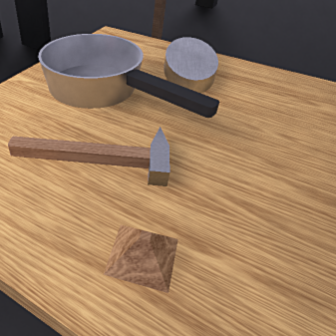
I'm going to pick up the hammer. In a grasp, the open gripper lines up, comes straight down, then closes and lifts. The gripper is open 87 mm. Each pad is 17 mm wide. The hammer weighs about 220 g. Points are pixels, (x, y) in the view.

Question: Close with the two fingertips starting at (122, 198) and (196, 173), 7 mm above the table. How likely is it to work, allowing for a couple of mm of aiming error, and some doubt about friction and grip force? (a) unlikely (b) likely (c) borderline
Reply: a
